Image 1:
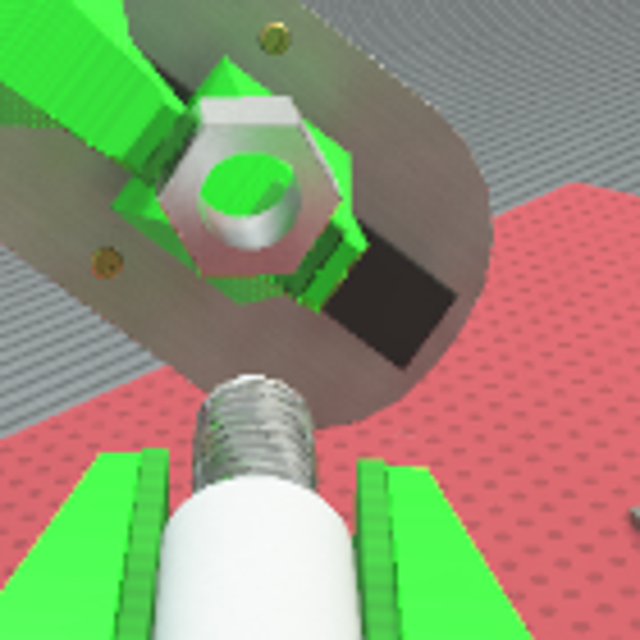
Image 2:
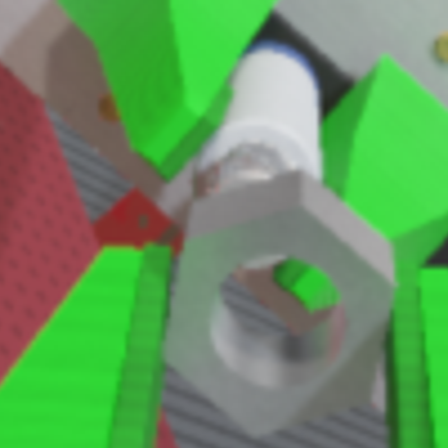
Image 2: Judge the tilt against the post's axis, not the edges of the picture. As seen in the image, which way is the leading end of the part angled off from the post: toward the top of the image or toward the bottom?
top
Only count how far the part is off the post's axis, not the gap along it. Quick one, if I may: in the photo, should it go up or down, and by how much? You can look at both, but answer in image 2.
Down, 3.5 mm
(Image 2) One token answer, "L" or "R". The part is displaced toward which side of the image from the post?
R
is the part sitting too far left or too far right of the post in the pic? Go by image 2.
too far right
